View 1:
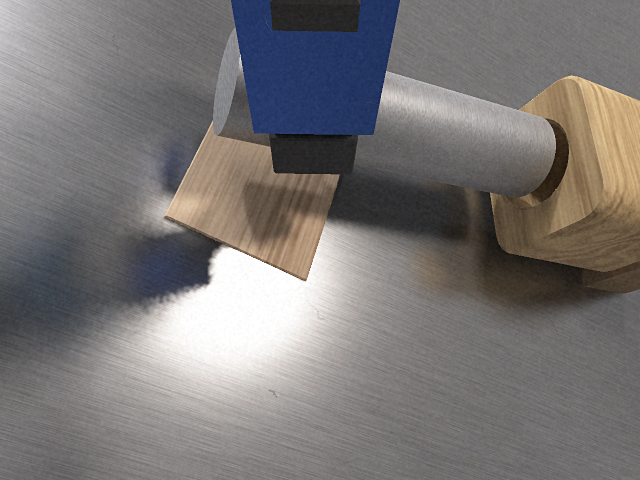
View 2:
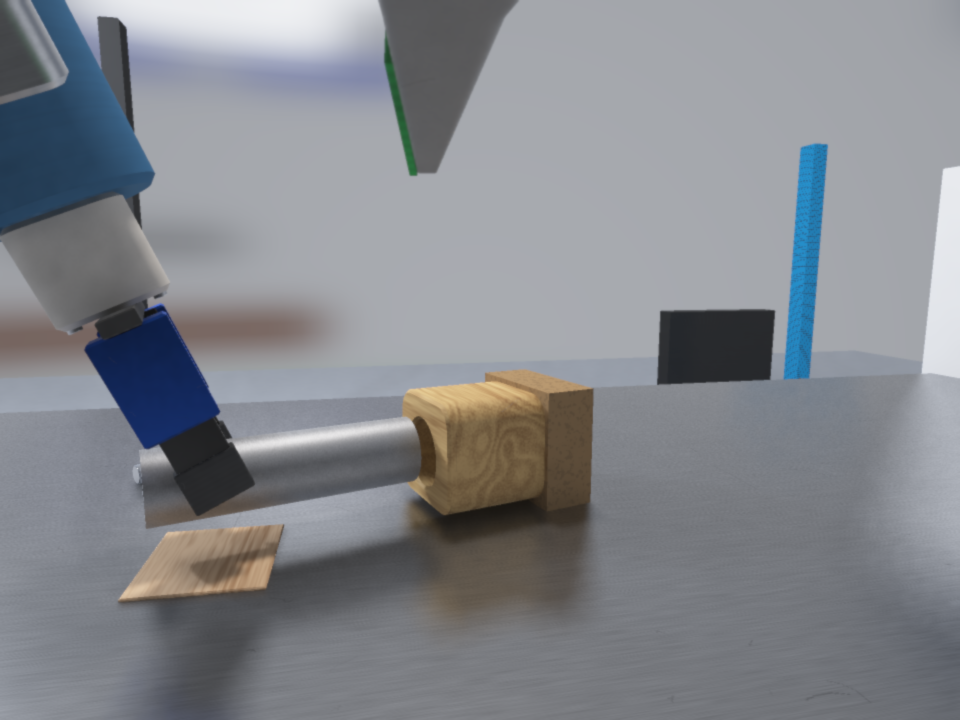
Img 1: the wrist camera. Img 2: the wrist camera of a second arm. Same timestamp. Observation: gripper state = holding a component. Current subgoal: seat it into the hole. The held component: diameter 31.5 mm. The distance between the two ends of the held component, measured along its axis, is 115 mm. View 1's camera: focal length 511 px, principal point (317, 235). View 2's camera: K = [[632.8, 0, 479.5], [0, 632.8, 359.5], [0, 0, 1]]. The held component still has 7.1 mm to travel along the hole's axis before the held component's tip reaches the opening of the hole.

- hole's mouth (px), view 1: (530, 164)
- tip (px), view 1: (521, 156)
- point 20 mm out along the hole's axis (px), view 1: (489, 152)
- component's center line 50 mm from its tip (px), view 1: (411, 128)
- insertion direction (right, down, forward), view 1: [0.91, 0.17, 0.37]
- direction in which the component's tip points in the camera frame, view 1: [0.91, 0.13, 0.38]
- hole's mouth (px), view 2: (421, 452)
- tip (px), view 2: (408, 448)
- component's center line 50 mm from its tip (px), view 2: (304, 464)
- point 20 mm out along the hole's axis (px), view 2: (382, 458)
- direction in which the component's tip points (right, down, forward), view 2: [0.87, -0.07, 0.48]
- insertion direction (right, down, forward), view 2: [0.89, -0.07, 0.45]
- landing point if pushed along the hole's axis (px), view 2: (421, 447)
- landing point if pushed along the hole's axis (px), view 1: (535, 160)
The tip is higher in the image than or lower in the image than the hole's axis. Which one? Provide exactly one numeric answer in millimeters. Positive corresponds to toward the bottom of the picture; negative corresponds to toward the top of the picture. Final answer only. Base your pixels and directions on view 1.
-1.9
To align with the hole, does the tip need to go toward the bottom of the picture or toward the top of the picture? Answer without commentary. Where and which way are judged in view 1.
down
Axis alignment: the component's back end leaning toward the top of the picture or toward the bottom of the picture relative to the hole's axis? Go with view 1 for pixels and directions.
down
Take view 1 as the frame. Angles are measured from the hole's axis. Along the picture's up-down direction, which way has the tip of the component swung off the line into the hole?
Upward
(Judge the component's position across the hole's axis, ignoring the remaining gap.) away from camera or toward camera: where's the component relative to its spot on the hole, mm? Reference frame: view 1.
toward camera, 2.2 mm
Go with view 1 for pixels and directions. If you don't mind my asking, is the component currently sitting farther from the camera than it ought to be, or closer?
closer
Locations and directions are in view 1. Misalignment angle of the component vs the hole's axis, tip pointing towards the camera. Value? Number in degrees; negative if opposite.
-1
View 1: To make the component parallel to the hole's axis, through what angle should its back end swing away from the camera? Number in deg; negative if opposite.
1
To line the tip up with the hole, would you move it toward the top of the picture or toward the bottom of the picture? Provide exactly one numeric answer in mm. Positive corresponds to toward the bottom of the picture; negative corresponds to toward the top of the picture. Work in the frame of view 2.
2.8
